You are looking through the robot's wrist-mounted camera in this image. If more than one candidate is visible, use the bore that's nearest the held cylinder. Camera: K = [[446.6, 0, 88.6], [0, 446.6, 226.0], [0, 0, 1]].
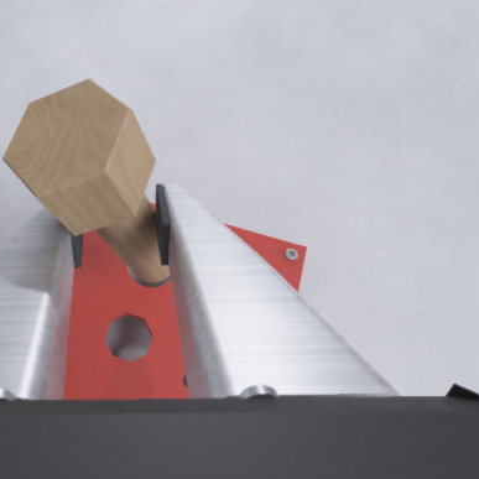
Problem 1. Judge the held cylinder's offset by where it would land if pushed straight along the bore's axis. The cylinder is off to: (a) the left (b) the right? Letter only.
b

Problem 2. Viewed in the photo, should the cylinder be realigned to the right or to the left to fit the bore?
Left

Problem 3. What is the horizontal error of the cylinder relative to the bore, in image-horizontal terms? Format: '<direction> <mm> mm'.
right 1.2 mm

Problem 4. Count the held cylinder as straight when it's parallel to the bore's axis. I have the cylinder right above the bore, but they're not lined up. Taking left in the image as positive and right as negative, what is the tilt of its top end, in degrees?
19°

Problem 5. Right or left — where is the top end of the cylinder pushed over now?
It is pushed over to the left.

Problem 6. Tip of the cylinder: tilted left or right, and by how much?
Right by 19°

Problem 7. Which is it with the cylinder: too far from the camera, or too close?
Too close to the camera, 3.6 mm.
